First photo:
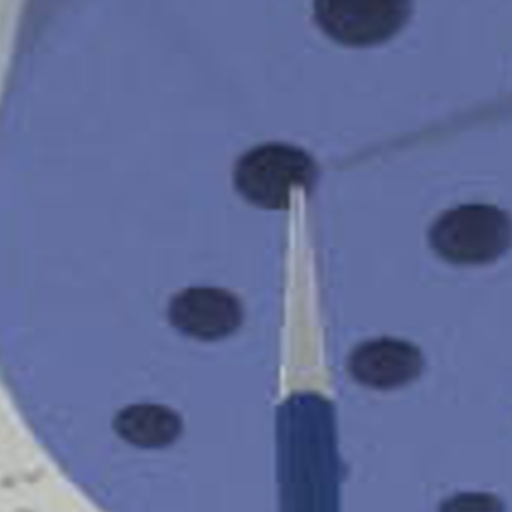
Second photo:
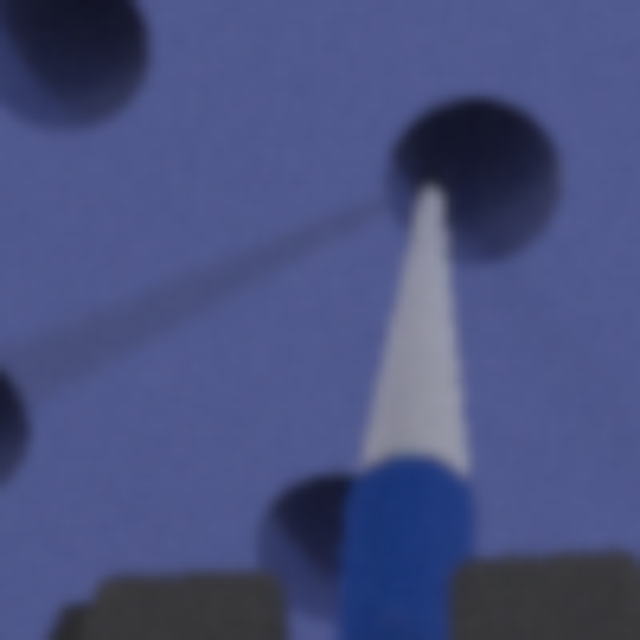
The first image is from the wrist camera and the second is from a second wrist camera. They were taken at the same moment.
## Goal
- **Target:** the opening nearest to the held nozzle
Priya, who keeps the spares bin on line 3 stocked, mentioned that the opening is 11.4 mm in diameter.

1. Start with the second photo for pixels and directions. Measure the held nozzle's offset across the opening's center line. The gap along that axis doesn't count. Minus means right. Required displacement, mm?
-2.8 mm
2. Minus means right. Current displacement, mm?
2.8 mm
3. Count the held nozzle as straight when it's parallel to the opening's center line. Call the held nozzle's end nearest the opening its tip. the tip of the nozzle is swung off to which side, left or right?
right
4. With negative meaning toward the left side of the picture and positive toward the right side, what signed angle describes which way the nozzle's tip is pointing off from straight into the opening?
+2°
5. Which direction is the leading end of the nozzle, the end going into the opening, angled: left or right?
right
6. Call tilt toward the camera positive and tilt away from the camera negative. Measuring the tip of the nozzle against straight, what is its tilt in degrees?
+4°
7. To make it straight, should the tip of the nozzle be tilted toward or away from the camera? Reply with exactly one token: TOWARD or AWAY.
AWAY
